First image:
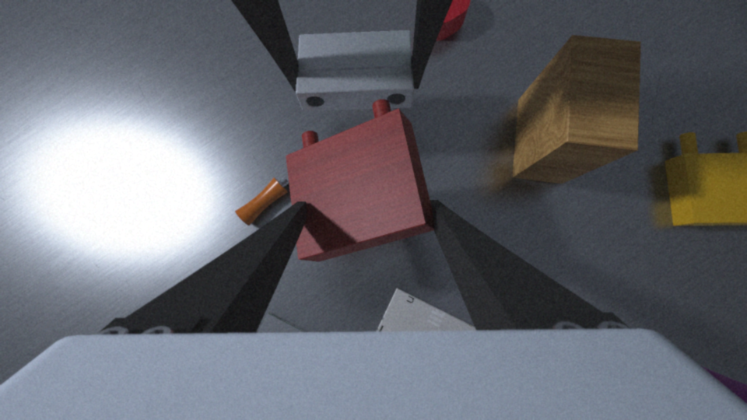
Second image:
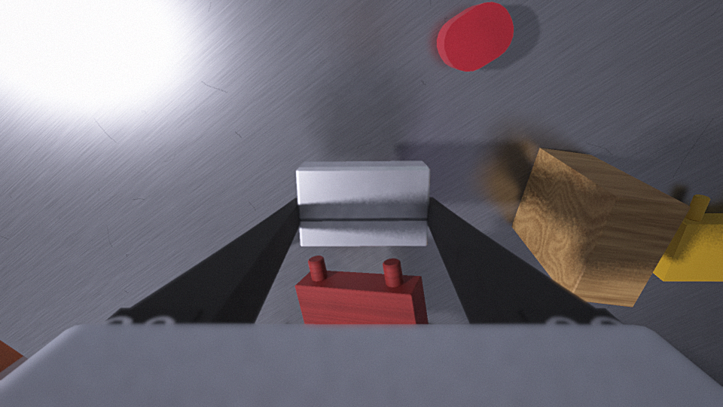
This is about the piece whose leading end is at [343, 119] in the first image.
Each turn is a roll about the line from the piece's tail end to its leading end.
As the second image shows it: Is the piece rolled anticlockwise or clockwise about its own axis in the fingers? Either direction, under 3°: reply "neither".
Clockwise
